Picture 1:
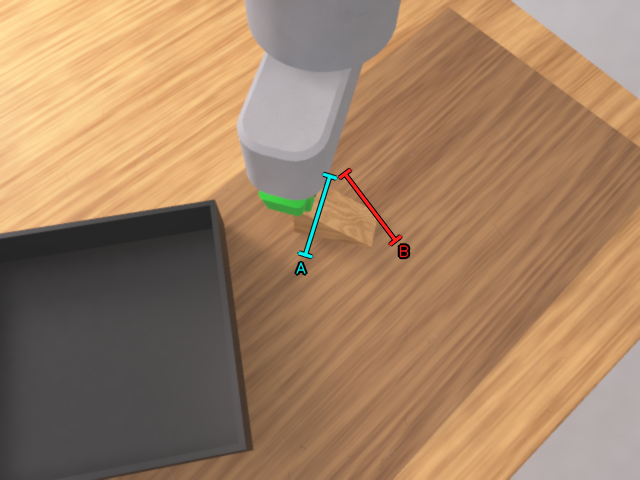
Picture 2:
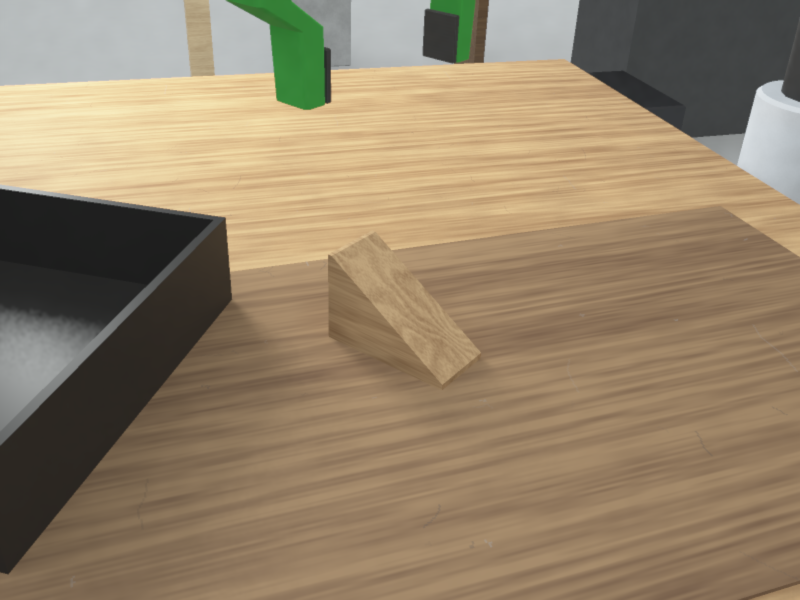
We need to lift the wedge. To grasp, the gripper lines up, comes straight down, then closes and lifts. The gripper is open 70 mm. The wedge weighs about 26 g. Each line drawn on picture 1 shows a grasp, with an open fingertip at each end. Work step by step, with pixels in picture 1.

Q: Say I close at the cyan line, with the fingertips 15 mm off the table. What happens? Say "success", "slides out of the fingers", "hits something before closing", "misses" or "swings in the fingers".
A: Open fingertips: (305, 254) and (329, 176)
Way in: clear.
The fingers overlap it by 24 mm from their tips.
Width at the pads: 30 mm
Once gripped, the pads press on it head-on.
Weight: about 26 g
Center of mass: (326, 213), 6 mm horizontally from the middle of where it's gripped
The pads can hold that.
Answer: success
